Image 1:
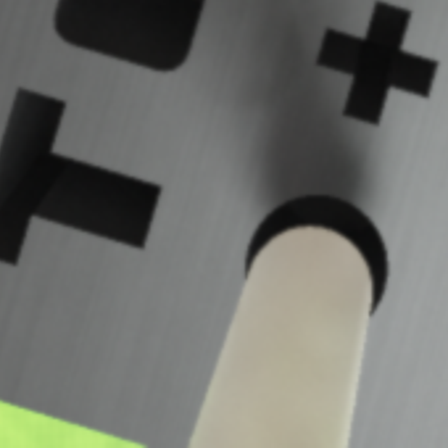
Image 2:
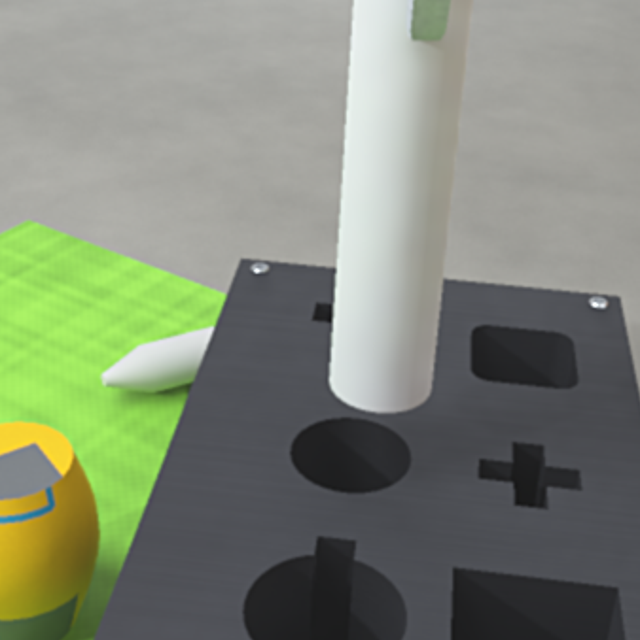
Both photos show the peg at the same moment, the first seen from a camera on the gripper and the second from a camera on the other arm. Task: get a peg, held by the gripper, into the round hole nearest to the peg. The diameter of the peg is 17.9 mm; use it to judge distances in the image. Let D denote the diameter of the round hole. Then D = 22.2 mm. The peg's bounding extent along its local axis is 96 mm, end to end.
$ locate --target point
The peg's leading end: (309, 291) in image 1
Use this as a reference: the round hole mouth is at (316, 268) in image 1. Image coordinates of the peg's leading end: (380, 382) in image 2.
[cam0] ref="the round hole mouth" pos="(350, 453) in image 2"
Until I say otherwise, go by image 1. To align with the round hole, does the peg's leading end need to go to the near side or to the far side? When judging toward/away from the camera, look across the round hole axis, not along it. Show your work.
Image 1: tip at (309, 291), round hole at (316, 268)
Image 2: tip at (380, 382), round hole at (350, 453)
Let g be the gap along the axis, d the offset away from image 1's camera, and s the offset to the right in image 1
s ≈ -0.3 mm
In image 1 it looks 3.0 mm out along the axis: 0.44 g + 0.9 d = 3.0
In image 2 it looks 12.7 mm out along the axis: 0.79 g - 0.01 d - 0.61 s = 12.7
Solving: g = 15.8 mm, d = -4.4 mm
Answer: Far side

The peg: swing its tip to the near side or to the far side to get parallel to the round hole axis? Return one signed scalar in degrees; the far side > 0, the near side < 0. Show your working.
If it were straight, the peg would be seen about 27° from end-on
It's seen about 27° from end-on
Its rear end leans 27 - 27 = 0°
Answer: 0
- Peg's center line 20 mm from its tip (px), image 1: (289, 368)
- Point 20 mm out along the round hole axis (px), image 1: (300, 338)
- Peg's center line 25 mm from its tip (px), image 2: (391, 258)
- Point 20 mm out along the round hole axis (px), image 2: (357, 362)
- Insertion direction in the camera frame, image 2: [-0.04, 0.89, 0.45]
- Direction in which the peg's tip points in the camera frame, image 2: [-0.05, 0.90, 0.44]
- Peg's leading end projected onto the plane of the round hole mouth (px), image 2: (374, 454)
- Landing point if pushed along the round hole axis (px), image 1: (321, 239)

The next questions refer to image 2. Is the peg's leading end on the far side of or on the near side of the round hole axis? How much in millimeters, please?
0.4 mm to the far side
